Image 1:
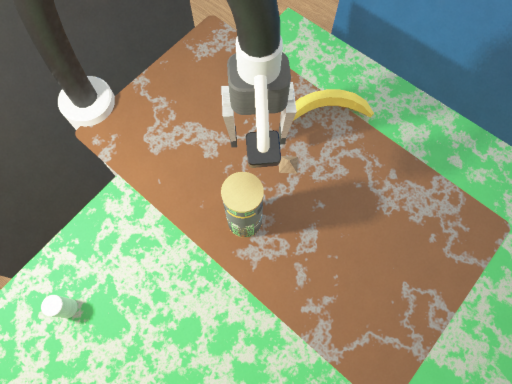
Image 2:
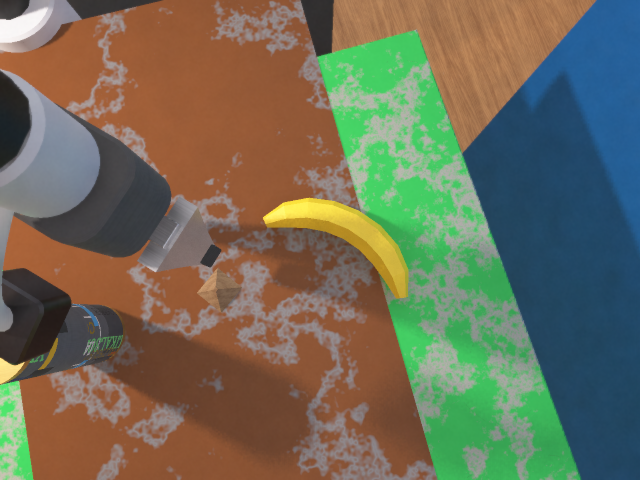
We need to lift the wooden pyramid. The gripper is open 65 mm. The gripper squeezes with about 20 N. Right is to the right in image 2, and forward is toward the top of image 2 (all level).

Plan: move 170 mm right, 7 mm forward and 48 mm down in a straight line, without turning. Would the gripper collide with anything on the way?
Yes.
